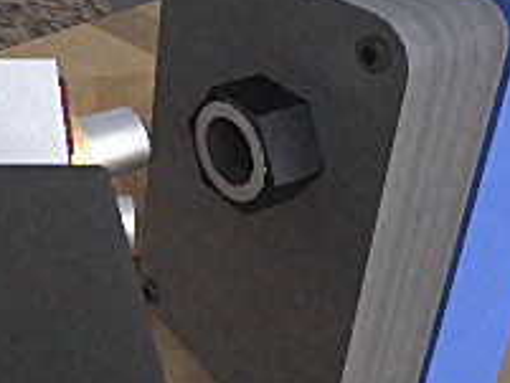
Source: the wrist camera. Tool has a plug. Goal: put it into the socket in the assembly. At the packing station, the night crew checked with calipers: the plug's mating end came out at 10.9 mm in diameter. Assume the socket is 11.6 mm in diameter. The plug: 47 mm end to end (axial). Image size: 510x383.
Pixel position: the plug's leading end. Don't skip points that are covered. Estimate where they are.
(138, 135)

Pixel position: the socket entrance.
(228, 151)

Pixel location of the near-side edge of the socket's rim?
(250, 145)

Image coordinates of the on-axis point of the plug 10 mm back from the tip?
(87, 149)

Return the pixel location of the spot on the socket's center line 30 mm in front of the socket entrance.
(66, 202)

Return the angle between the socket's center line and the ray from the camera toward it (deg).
54°

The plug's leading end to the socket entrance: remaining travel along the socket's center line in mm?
8.5 mm

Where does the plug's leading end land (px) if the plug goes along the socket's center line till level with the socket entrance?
(178, 124)

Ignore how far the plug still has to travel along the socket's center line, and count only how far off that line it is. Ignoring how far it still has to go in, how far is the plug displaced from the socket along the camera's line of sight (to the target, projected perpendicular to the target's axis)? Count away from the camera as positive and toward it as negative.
+11.1 mm

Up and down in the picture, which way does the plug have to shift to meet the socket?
Down

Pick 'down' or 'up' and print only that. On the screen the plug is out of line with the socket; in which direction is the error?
up

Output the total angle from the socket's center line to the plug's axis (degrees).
0°
